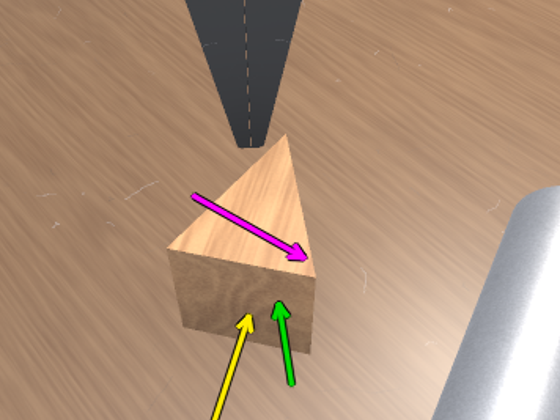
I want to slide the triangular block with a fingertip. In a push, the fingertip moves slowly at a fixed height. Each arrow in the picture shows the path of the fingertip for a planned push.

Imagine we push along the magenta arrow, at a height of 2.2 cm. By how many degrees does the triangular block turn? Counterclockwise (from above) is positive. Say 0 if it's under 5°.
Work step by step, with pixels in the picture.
The push goes from (194, 196) to (303, 257).
In the picture, it goes mostly right.
The center of mass is at (258, 258).
The push's line passes above the center of mass.
Pushing right, above the center of mass, turns it clockwise.
Answer: -55
